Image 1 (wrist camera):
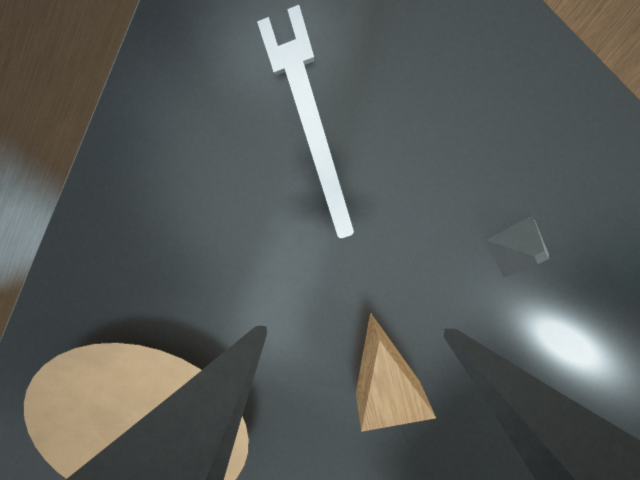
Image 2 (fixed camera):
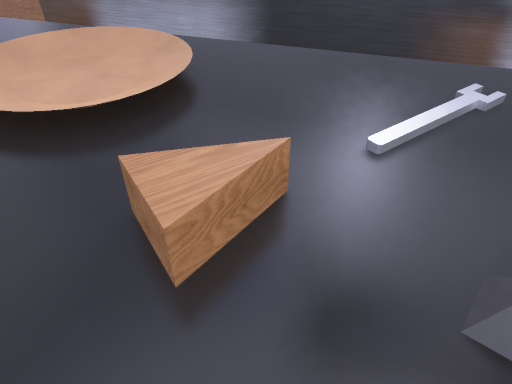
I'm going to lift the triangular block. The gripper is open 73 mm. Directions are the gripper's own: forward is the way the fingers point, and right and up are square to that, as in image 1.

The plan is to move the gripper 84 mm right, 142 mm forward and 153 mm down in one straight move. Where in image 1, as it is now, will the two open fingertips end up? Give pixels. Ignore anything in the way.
[374, 370] and [440, 371]

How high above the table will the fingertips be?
-9 mm

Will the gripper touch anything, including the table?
Yes
